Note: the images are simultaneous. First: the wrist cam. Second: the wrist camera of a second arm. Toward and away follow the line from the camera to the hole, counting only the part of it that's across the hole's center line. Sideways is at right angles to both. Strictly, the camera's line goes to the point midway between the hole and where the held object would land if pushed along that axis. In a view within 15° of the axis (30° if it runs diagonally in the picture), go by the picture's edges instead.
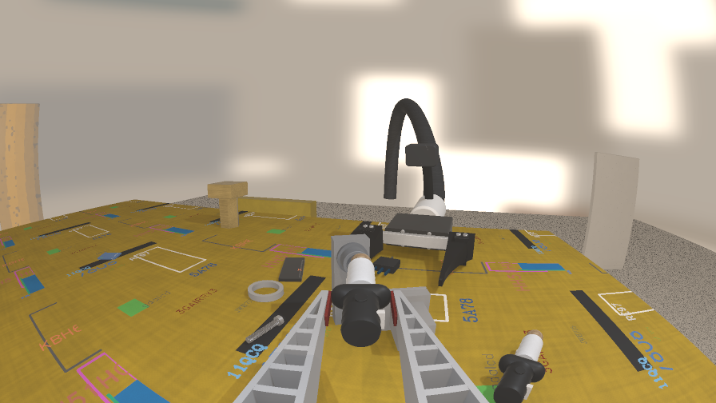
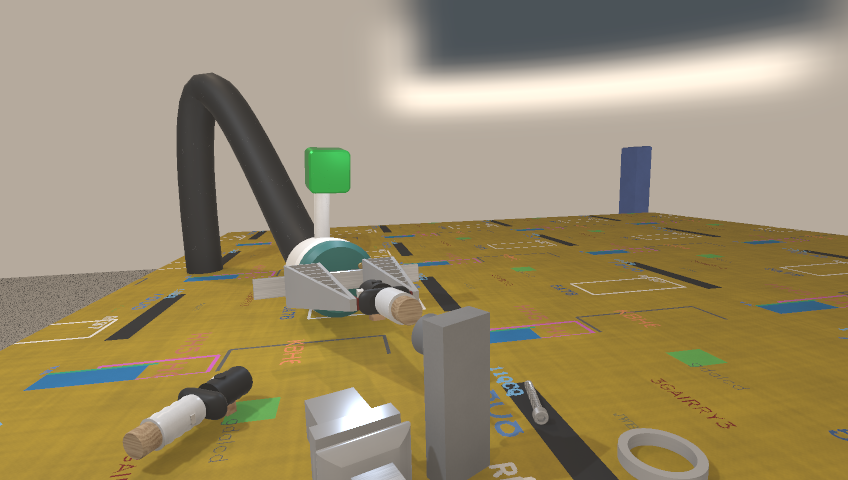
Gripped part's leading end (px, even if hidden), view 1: (360, 262)
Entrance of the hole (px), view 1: (356, 264)
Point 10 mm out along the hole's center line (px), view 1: (360, 269)
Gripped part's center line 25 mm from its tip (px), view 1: (360, 283)
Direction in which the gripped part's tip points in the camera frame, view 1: [0.00, -0.27, 0.96]
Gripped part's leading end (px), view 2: (410, 312)
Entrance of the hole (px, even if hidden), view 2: (427, 333)
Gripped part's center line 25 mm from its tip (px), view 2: (392, 303)
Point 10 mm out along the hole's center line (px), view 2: (413, 327)
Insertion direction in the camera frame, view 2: [0.63, 0.10, -0.77]
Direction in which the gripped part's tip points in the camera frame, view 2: [0.40, 0.02, -0.92]
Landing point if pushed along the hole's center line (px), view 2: (428, 318)
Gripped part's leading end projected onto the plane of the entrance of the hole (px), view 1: (355, 254)
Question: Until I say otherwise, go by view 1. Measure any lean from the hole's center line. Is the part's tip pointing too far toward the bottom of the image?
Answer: No
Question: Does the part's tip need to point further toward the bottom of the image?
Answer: Yes
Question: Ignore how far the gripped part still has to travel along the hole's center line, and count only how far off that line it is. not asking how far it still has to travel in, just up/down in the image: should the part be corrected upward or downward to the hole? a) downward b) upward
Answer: a
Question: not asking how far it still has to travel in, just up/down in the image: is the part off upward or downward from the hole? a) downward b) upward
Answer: b
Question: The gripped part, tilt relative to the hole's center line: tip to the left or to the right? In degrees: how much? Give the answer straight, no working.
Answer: 15° right
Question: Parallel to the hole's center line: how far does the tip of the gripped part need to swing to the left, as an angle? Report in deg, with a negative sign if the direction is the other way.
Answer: 15
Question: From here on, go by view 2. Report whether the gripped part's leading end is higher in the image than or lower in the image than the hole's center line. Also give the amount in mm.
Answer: 6.2 mm higher
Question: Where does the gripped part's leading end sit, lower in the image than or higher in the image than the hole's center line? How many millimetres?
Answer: 6.2 mm higher
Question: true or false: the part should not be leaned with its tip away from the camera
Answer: false
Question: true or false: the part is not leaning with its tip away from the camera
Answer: true
